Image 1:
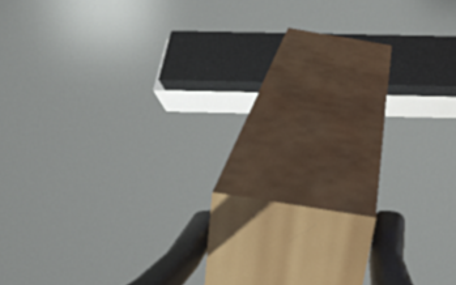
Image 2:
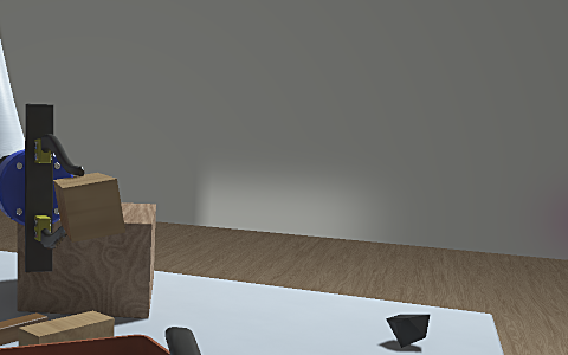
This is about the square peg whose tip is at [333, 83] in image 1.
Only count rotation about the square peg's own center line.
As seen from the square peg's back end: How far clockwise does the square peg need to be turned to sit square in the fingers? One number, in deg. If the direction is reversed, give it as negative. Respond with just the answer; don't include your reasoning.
-10
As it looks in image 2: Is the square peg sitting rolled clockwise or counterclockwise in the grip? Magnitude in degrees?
counterclockwise, 10 deg
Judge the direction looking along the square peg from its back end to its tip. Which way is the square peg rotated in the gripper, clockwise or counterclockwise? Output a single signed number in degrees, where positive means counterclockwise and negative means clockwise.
-10
